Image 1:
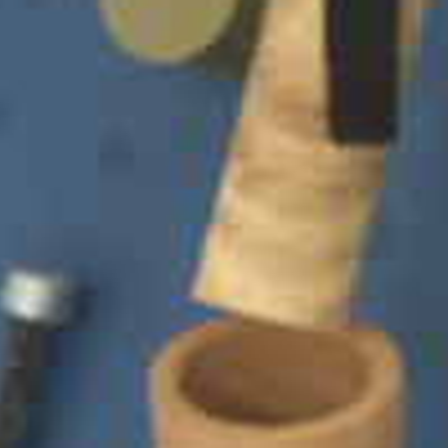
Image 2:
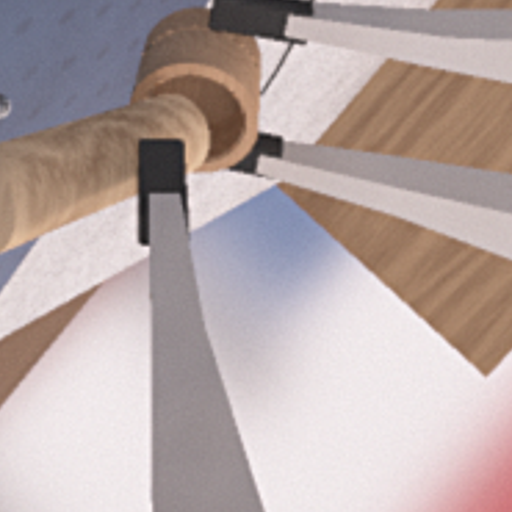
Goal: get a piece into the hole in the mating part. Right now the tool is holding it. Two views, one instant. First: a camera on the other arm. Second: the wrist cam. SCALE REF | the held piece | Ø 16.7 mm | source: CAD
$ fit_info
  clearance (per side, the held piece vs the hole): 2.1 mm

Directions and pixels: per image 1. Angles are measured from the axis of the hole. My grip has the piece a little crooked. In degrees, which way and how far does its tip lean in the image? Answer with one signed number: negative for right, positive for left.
17°
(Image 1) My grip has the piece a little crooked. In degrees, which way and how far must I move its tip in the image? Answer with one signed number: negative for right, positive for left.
-17°
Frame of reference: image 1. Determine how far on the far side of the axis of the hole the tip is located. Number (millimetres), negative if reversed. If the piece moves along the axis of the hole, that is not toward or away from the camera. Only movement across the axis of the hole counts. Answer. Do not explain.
3
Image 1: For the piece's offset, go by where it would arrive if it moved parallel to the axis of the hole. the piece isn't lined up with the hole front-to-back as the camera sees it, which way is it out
back, away from the camera
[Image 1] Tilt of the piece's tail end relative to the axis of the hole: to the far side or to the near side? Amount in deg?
29° to the far side
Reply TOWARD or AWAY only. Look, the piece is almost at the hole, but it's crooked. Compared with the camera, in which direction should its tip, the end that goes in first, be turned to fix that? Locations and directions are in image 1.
AWAY
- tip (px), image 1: (266, 316)
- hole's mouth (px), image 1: (275, 369)
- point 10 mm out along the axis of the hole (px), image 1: (271, 288)
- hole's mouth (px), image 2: (192, 120)
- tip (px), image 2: (173, 134)
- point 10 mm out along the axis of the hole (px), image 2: (188, 148)
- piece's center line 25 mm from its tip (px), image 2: (101, 160)
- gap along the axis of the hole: 5 mm
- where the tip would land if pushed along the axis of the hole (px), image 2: (176, 121)
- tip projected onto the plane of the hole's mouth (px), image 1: (268, 353)
